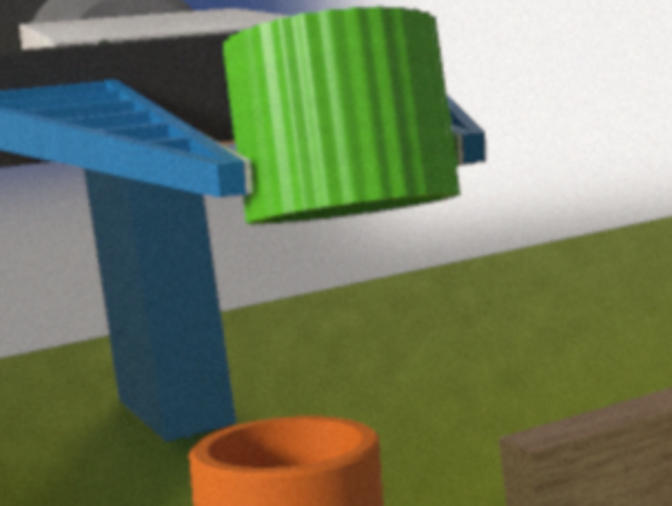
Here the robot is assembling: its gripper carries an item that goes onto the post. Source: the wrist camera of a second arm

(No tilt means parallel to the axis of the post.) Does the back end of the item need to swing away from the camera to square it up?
No

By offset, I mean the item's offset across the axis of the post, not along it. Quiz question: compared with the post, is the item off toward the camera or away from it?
Away from it

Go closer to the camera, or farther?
Closer.

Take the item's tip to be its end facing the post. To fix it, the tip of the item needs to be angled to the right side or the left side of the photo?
It needs to be angled to the left side.

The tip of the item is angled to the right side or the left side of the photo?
It is angled to the right side.

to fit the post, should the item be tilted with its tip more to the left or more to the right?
left

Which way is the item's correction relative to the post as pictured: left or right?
Left

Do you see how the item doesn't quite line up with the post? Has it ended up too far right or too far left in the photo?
It's ended up too far right.
